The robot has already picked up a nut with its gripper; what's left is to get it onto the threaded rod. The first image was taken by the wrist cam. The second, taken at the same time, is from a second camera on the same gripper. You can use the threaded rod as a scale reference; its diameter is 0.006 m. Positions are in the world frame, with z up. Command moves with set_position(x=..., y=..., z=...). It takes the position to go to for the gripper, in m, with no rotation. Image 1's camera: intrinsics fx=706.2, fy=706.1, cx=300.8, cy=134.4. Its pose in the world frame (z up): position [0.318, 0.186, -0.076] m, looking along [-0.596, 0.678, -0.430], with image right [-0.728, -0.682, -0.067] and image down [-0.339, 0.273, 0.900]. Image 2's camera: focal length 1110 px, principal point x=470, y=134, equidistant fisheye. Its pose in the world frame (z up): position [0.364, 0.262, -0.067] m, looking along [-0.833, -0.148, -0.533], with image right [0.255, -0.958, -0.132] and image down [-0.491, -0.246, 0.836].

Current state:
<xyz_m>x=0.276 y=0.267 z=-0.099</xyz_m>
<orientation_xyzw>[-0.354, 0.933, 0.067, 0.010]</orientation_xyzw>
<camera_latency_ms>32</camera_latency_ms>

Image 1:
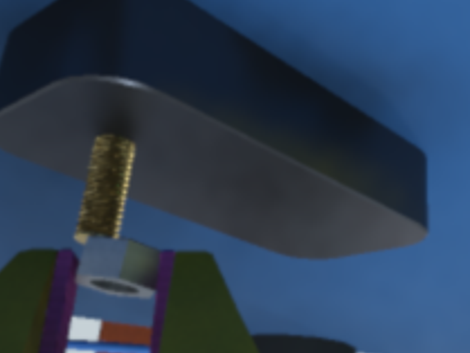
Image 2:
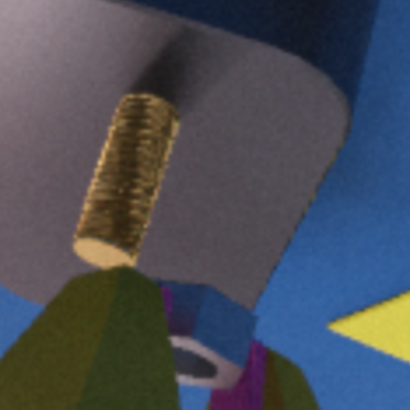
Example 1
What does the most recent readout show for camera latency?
32 ms

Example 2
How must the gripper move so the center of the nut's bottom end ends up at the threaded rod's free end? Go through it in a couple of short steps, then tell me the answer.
Now at x=0.276 y=0.267 z=-0.099
Move by x=0.000 y=0.009 z=-0.003
x: 0.276 + 0.000 = 0.276
y: 0.267 + 0.009 = 0.276
z: -0.099 - 0.003 = -0.102
Answer: set_position(x=0.276, y=0.276, z=-0.102)

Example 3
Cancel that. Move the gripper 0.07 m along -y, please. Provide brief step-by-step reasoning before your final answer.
Now at x=0.276 y=0.267 z=-0.099
Move by x=0.000 y=-0.070 z=0.000
x: 0.276 + 0.000 = 0.276
y: 0.267 - 0.070 = 0.197
z: -0.099 + 0.000 = -0.099
Answer: set_position(x=0.276, y=0.197, z=-0.099)
